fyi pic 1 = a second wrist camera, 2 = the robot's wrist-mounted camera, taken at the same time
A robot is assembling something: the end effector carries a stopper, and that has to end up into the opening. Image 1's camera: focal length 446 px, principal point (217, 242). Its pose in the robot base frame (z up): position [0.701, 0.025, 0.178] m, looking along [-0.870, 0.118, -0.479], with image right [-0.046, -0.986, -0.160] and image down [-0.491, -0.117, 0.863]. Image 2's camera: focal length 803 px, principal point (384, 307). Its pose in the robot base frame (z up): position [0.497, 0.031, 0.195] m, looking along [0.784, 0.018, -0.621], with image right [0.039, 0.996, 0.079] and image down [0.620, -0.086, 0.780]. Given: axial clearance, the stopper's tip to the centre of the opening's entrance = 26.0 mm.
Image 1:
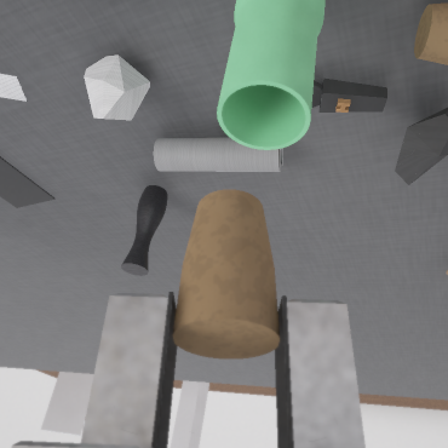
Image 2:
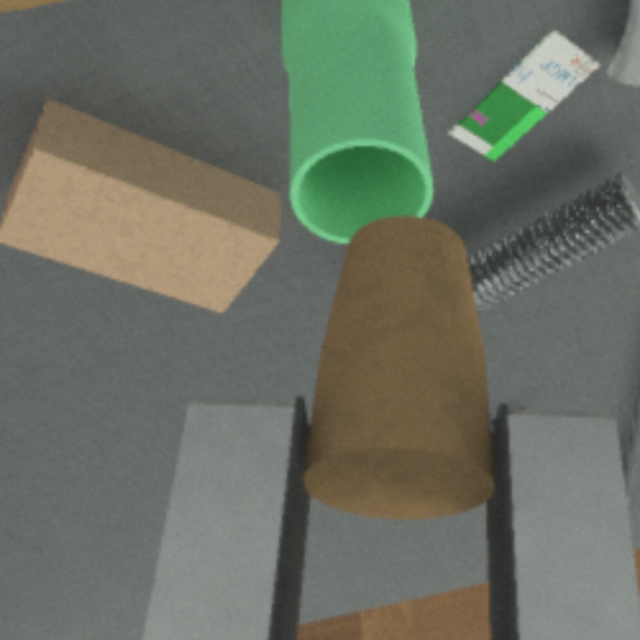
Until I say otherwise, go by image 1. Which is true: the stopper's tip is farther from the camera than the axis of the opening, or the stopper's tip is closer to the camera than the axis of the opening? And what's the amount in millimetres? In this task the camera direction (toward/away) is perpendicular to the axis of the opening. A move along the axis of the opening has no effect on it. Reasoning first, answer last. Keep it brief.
Image 1: tip at (230, 210), opening at (263, 118)
Image 2: tip at (406, 254), opening at (362, 195)
Let g be the gap along the axis, d the offset away from image 1's camera, and s the offset to the right in image 1
s ≈ -5.0 mm
In image 1 it looks 26.6 mm out along the axis: 0.71 g + 0.7 d + 0.02 s = 26.6
In image 2 it looks 9.9 mm out along the axis: 0.69 g - 0.72 d - 0.07 s = 9.9
Solving: g = 26.1 mm, d = 11.7 mm
Final answer: 11.7 mm farther

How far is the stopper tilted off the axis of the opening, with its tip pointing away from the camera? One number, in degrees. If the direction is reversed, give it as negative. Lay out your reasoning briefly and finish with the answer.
If it were straight, the stopper would be seen about 57° from end-on
It's seen about 52° from end-on
Its rear end leans 57 - 52 = 5° closer to the camera, so its tip points farther from the camera
Final answer: 5

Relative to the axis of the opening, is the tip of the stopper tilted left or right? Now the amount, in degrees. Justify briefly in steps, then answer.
Tip at (230, 210)
30 mm back along its center line: (227, 305)
If it were straight, that would be at (212, 308)
The difference has a component of 13.6 px right
At about 3.96 px/mm, that's 13.6 / 3.96 = 3.4 mm
Its rear end leans asin(3.4 / 30) = 7° that way, so its tip points left
Final answer: 7° left
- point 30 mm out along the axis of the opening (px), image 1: (250, 202)
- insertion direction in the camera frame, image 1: [0.16, -0.86, 0.48]
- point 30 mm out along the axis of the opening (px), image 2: (373, 319)
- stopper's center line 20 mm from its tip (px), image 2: (402, 362)
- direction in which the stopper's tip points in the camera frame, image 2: [0.04, -0.83, 0.56]
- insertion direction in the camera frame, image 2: [-0.08, -0.78, 0.62]
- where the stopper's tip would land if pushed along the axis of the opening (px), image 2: (392, 147)
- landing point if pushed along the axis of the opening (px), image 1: (242, 142)
